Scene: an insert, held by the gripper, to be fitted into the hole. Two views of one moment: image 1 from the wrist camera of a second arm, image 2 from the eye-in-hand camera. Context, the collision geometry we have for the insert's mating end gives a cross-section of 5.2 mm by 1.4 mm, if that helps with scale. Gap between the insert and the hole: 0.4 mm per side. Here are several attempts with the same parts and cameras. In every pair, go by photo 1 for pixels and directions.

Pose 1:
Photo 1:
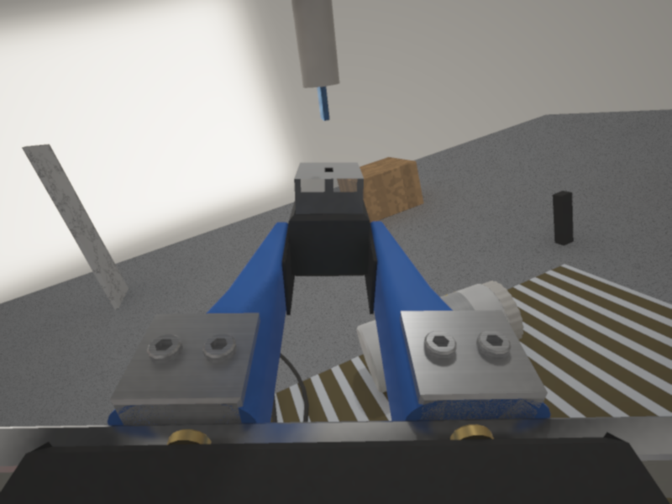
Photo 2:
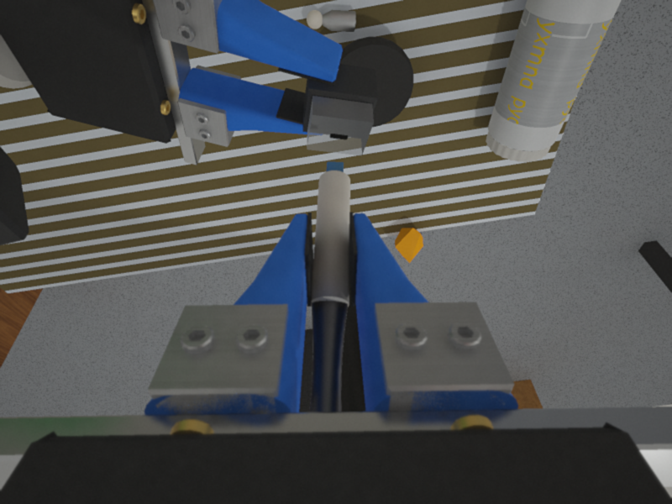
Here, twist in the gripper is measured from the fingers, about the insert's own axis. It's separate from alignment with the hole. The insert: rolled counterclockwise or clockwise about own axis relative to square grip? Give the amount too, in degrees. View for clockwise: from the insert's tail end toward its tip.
0°
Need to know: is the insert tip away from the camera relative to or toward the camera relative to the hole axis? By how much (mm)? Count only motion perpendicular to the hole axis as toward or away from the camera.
1 mm toward
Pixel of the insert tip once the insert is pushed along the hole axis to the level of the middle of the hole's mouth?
[325, 171]
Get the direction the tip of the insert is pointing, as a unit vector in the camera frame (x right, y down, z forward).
[0.11, 0.88, 0.45]

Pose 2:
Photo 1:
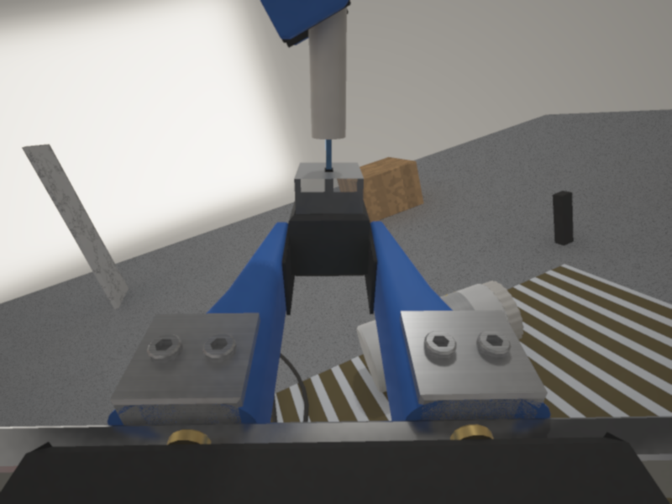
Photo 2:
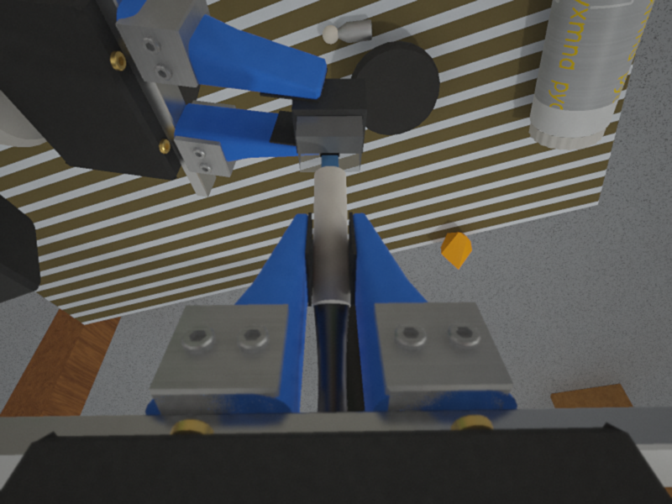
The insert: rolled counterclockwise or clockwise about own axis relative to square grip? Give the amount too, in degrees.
0°
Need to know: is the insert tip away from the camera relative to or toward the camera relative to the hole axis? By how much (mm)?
0 mm
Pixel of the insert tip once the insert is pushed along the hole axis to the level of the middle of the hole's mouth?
[328, 169]
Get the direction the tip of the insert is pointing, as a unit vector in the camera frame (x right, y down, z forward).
[0.00, 0.92, 0.40]

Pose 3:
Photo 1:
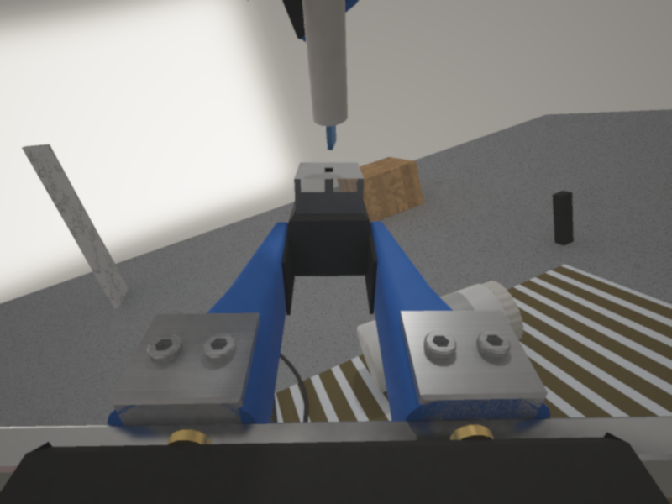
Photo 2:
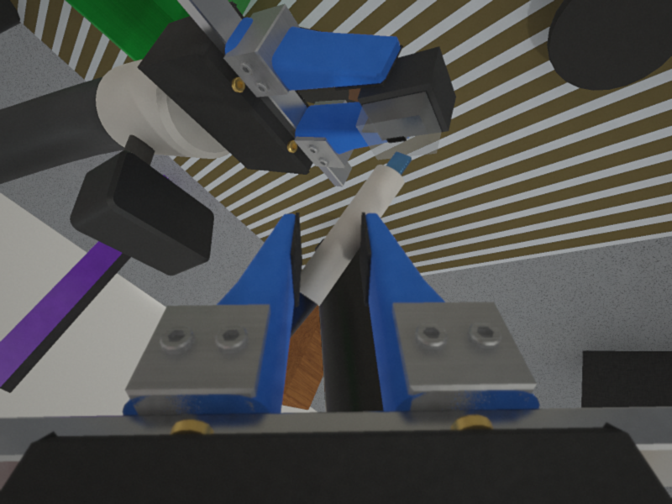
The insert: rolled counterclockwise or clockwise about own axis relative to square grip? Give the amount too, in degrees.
22° counterclockwise
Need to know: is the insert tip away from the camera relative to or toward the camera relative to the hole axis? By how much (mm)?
3 mm away
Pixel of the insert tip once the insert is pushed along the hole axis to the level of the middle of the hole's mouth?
[332, 167]
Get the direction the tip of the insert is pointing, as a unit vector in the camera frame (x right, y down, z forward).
[0.04, 0.72, 0.69]
